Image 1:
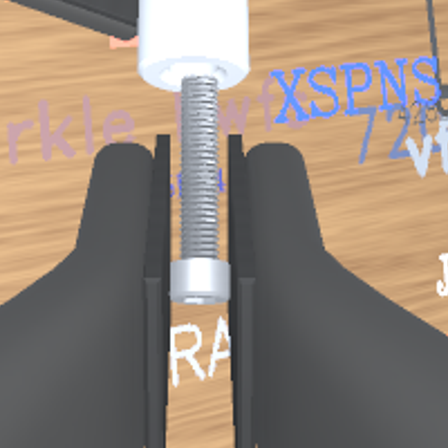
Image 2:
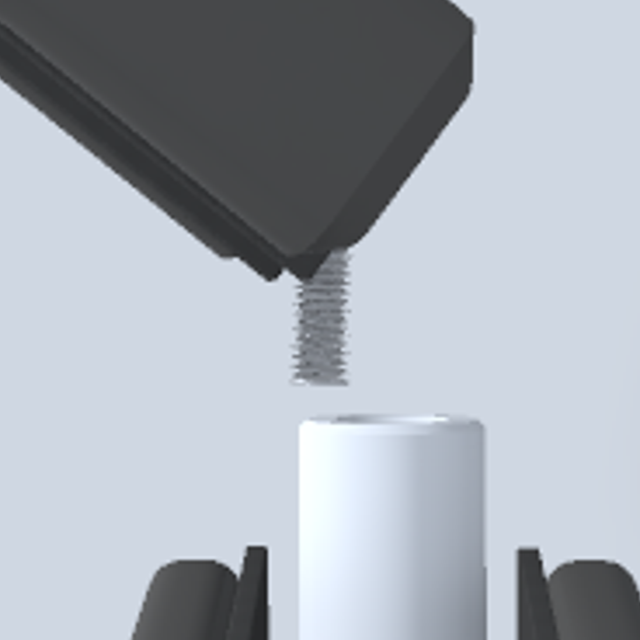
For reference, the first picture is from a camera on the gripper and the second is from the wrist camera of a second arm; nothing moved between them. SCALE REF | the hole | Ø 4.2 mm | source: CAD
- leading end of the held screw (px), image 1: (199,79)
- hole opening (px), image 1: (193,75)
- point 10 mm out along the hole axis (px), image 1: (193,197)
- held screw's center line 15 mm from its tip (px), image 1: (199,277)
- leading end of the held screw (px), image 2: (319,384)
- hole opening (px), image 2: (391,419)
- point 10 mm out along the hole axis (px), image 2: (391,212)
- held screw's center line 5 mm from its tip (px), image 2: (322,280)
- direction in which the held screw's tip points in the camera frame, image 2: [-0.04, 1.00, -0.01]
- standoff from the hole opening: 2 mm
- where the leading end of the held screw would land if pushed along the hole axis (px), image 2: (319,420)
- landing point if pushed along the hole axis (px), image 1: (199,58)
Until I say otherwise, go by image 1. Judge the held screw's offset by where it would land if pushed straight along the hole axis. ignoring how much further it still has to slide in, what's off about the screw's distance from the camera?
it's too close
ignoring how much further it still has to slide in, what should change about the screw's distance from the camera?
make it farther
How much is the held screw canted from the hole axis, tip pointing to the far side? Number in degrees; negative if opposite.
-2
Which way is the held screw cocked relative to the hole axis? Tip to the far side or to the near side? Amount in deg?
near side, 2°
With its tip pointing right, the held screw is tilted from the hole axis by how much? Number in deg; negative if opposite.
0
